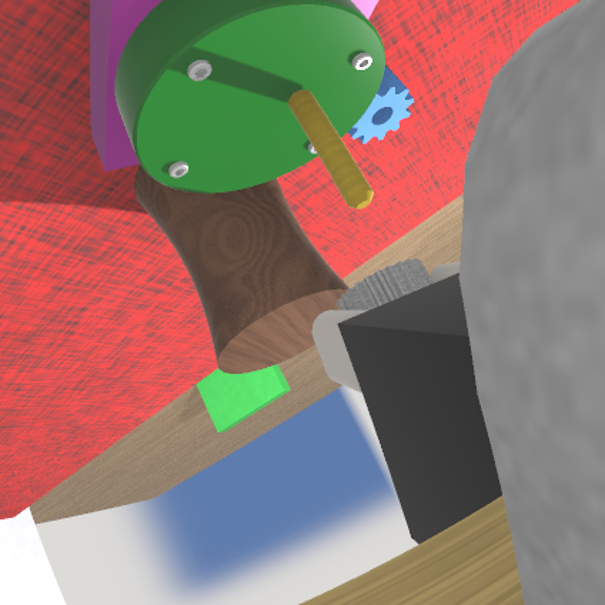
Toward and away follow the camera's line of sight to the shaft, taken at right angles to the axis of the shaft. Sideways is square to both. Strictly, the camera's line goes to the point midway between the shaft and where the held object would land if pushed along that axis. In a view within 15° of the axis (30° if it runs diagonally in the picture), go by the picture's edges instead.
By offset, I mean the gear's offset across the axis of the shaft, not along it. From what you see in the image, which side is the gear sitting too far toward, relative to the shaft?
The left
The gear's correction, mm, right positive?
5.7 mm
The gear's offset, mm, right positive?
-5.7 mm
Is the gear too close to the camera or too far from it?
Too close
